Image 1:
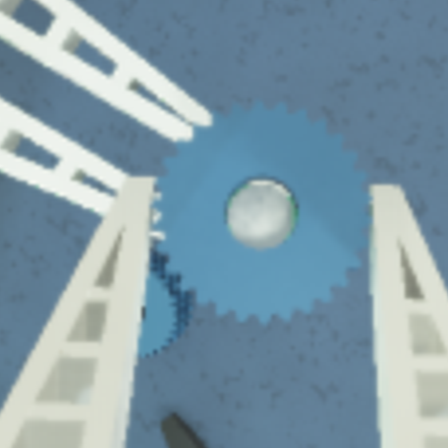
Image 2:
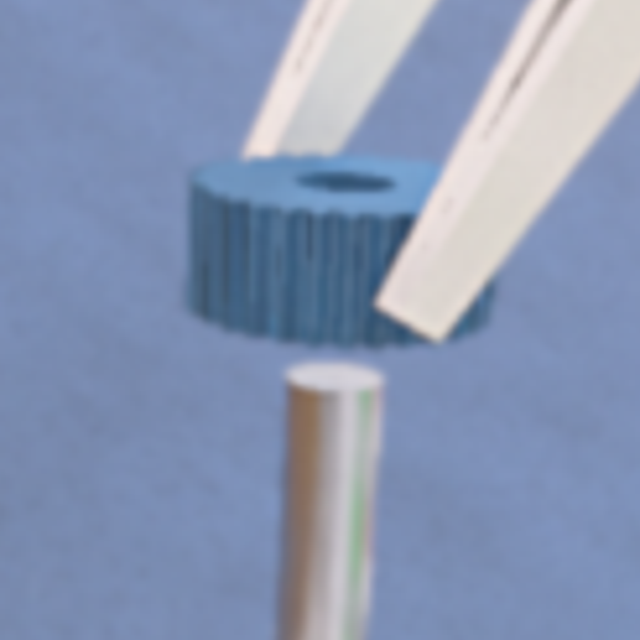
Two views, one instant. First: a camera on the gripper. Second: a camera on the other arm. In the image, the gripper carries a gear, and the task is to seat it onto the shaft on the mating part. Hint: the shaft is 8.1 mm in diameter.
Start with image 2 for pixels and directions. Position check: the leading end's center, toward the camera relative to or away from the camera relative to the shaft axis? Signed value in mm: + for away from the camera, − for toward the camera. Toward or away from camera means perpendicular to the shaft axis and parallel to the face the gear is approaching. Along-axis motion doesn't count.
0
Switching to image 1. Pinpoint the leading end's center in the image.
(261, 215)
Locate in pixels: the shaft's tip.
(260, 216)
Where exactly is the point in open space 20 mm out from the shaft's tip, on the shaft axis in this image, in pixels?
(260, 210)
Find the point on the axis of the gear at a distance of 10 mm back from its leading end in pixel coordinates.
(261, 212)
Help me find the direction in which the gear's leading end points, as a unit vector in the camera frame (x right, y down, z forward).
[0.03, 0.02, 1.00]
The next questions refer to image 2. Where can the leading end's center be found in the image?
(338, 309)
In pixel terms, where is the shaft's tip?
(334, 377)
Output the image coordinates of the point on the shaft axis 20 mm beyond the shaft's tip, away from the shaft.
(348, 134)
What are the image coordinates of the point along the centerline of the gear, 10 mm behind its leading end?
(345, 187)
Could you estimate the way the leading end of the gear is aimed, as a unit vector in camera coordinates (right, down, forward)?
[-0.04, 0.91, 0.41]
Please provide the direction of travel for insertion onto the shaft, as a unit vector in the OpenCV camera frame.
[-0.05, 0.91, 0.40]
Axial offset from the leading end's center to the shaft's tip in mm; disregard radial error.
6 mm
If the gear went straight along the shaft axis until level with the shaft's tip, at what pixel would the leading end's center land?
(335, 376)
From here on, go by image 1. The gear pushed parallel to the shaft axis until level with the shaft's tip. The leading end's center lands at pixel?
(261, 217)
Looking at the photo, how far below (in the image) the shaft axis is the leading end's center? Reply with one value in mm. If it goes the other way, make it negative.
0
